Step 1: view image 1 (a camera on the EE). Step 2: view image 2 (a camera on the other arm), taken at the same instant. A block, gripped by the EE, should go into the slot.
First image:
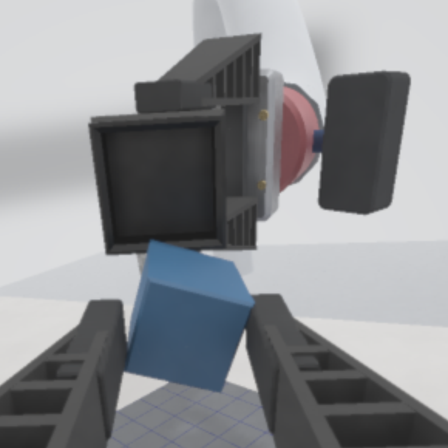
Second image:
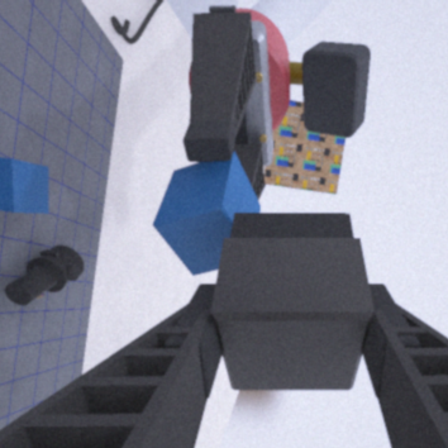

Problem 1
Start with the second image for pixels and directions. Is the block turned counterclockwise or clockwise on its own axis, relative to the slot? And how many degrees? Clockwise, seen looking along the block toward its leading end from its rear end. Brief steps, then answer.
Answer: Across its leading end, its midline runs from (175, 253) to (237, 237)
Matched to the slot, that would run from (170, 245) to (240, 245)
So it's rolled about 19° clockwise
Final answer: 19° clockwise
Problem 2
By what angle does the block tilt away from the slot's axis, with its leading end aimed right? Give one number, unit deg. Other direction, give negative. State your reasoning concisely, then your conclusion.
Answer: Leading end at (205, 245)
30 mm back along its center line: (217, 197)
If it were straight, that would be at (216, 199)
The difference has a component of 0.7 px right
At about 2.4 px/mm, that's 0.7 / 2.4 = 0.3 mm
Its rear end leans asin(0.3 / 30) = 1° that way, so its leading end points left
Final answer: -1
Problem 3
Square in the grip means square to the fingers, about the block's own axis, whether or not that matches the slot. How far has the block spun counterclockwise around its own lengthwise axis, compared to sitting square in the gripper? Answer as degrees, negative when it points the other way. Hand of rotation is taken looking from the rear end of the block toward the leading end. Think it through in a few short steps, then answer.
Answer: Across its leading end, its midline runs from (175, 253) to (237, 237)
Square in the fingers, that would run from (171, 245) to (240, 245)
So it's rolled about 18° clockwise
Final answer: -18
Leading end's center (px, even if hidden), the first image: (180, 289)
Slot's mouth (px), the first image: (161, 190)
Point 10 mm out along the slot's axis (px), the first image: (161, 195)
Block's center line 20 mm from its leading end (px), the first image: (183, 313)
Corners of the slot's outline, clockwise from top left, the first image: (99, 133), (215, 127), (217, 240), (113, 246)
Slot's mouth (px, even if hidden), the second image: (292, 255)
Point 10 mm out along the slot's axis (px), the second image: (292, 238)
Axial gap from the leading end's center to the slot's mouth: 1.2 mm
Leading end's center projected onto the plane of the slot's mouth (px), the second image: (205, 247)
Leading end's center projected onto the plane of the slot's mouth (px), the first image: (180, 287)
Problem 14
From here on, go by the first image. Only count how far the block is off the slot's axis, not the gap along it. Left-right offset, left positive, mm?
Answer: -5.3 mm
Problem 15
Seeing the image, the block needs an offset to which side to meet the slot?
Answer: The left
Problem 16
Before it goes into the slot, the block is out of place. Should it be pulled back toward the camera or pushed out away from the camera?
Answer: Pulled back
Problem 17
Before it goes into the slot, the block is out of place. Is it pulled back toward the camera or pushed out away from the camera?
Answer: Pushed out
